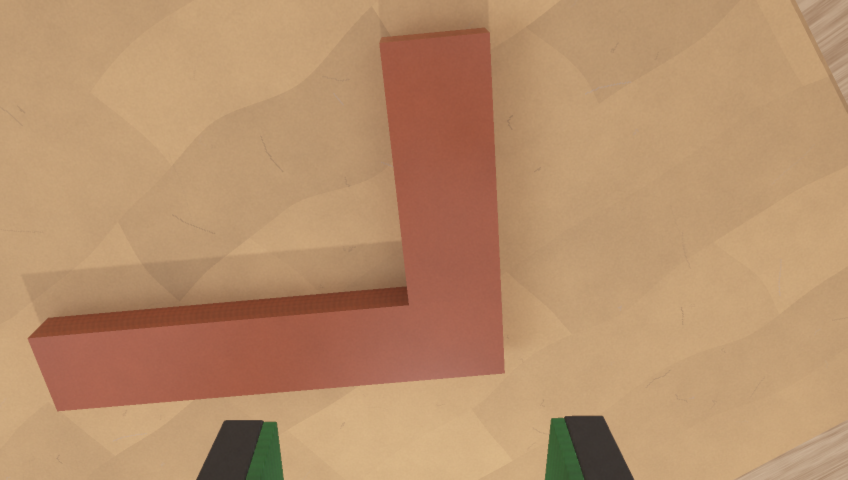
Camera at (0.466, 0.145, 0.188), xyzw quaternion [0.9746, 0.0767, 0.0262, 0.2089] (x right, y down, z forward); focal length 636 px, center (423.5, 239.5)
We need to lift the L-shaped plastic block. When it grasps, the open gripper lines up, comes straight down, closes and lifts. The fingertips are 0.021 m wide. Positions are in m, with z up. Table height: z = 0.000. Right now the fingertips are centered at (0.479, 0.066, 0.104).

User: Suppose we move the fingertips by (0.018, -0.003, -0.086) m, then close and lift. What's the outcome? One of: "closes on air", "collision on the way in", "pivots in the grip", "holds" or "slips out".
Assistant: closes on air
